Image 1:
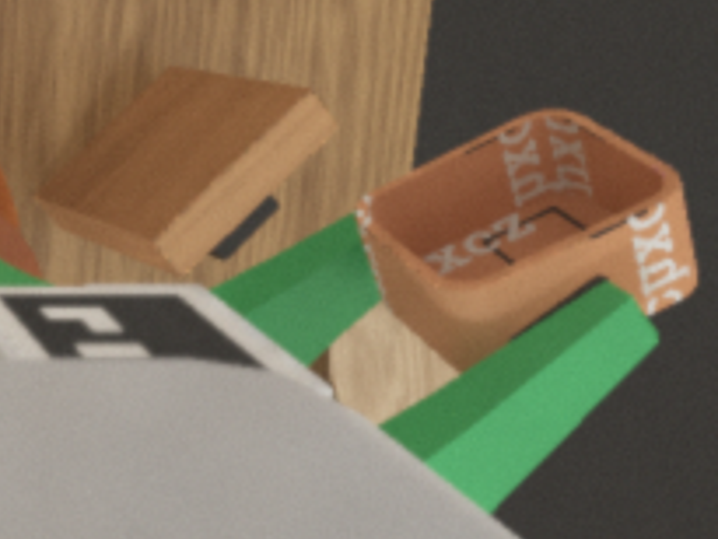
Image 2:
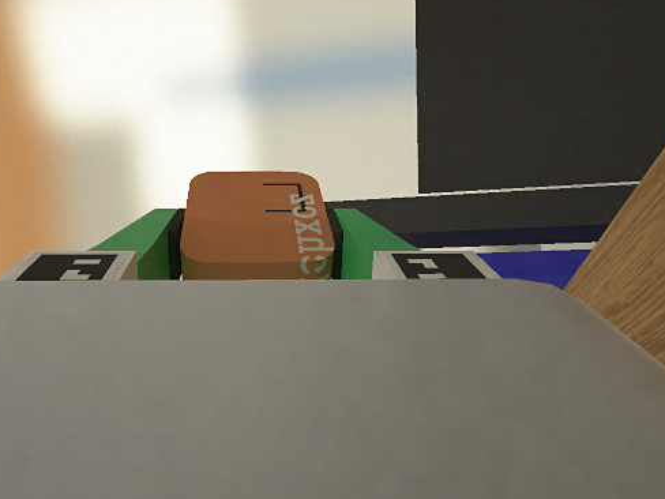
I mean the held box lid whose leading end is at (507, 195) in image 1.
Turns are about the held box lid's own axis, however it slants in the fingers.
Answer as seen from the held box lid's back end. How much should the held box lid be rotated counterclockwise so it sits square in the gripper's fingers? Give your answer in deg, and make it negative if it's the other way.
-2
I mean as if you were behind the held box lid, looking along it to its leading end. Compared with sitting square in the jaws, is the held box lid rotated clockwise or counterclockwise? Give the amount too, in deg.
2° counterclockwise
